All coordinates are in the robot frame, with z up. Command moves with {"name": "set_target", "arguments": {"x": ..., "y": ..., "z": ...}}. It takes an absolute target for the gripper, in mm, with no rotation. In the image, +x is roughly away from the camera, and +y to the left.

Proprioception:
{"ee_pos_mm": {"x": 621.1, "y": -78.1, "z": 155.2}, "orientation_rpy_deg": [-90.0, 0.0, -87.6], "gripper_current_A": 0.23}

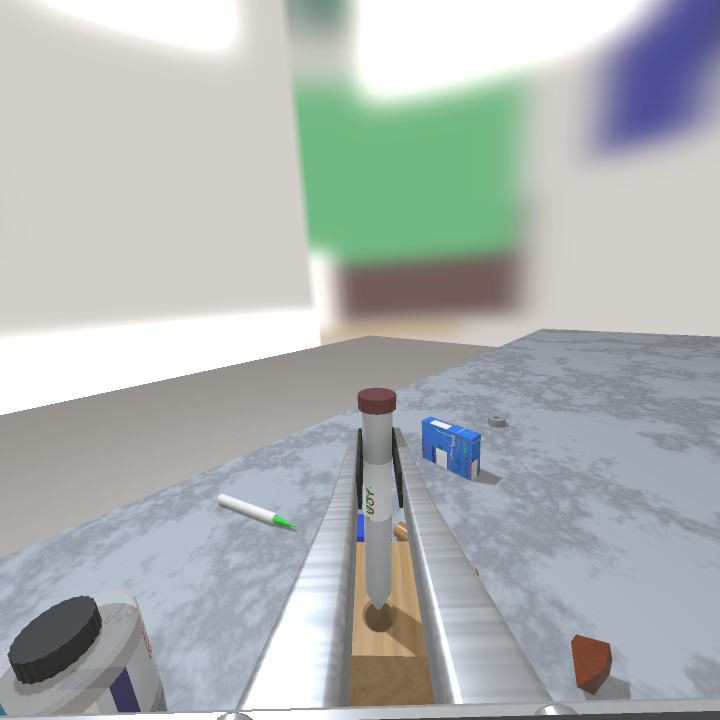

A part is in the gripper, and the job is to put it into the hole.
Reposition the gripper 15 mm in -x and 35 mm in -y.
{"name": "set_target", "arguments": {"x": 606.1, "y": -113.1, "z": 155.2}}
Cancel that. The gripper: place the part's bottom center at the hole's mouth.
{"name": "set_target", "arguments": {"x": 619.2, "y": -78.4, "z": 153.1}}
